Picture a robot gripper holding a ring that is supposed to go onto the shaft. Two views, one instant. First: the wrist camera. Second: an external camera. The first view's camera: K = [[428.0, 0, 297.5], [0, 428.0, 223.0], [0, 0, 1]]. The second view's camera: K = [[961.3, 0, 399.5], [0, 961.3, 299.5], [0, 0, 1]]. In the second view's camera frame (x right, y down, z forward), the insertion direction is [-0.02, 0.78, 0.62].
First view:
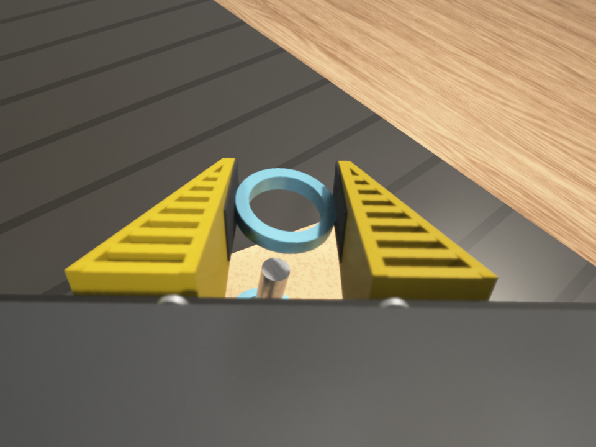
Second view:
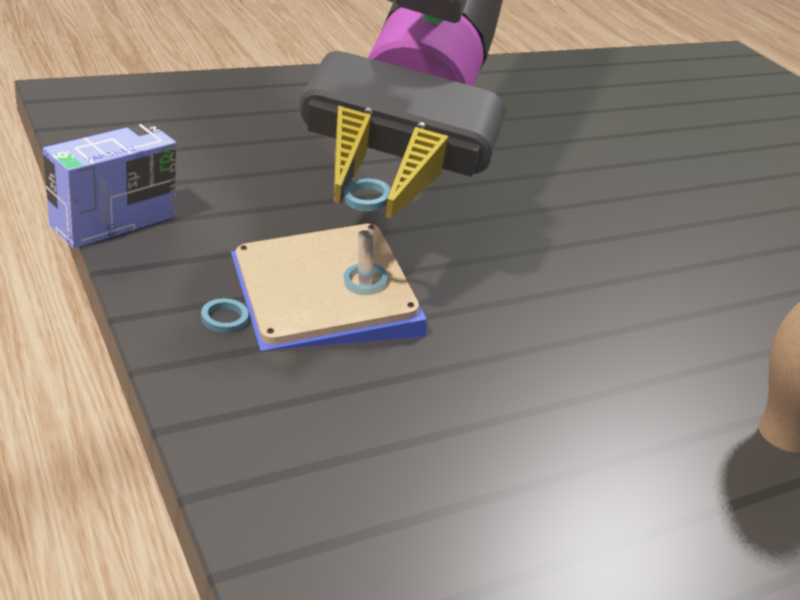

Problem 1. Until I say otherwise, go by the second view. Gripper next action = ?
It's lined up and straight, so push it straight on.
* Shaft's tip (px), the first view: [276, 269]
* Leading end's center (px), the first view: [284, 215]
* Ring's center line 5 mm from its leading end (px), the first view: [287, 202]
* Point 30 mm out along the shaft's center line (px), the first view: [291, 204]
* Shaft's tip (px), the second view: [365, 234]
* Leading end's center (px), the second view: [367, 198]
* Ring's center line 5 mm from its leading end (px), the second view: [367, 191]
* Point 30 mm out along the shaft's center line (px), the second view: [364, 192]
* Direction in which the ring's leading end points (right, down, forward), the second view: [-0.02, 0.78, 0.62]
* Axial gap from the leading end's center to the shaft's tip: 2.6 cm
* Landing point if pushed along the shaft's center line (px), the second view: [367, 234]
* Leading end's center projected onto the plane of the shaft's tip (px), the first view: [271, 269]
